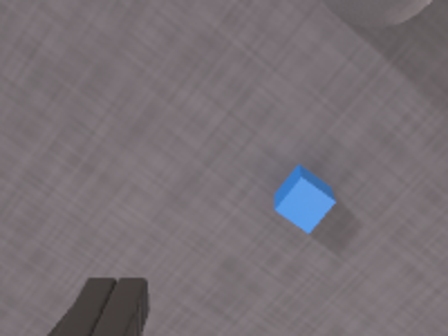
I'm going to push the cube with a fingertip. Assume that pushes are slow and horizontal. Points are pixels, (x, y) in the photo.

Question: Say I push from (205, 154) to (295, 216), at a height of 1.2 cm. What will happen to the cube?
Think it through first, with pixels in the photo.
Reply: In the photo, it goes mostly right.
The center of mass is at (303, 198).
The push's line passes below the center of mass.
Pushing right, below the center of mass, turns it counterclockwise.
Answer: It slides, and turns counterclockwise by about 60° (seen from above).
